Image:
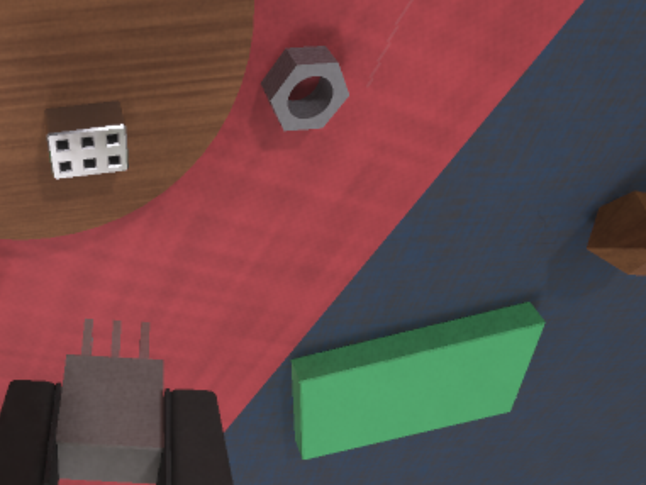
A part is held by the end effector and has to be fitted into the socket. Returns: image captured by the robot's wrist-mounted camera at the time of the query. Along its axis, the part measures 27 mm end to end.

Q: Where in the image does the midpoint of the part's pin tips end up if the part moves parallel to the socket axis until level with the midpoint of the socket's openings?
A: x=96, y=212
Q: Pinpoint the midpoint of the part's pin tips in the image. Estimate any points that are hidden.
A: x=116, y=332
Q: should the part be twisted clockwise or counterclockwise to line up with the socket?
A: counterclockwise
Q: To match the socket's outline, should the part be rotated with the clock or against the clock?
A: against
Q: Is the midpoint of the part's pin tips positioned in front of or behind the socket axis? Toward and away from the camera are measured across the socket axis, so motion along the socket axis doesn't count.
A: Behind
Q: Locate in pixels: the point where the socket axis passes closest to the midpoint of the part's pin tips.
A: x=109, y=272
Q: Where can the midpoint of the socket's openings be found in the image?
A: x=88, y=153
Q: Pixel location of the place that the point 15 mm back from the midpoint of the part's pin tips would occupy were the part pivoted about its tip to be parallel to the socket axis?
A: x=127, y=398
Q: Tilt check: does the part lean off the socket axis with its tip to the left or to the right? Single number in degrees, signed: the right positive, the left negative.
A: +10
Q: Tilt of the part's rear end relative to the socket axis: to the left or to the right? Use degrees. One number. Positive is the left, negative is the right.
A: +10
